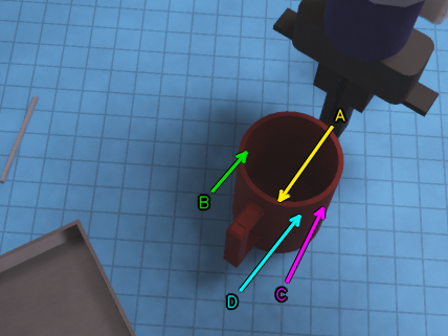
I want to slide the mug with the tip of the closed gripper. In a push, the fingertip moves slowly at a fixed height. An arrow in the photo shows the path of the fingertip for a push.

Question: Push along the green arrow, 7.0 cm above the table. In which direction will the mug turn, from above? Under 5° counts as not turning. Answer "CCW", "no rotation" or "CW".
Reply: CW
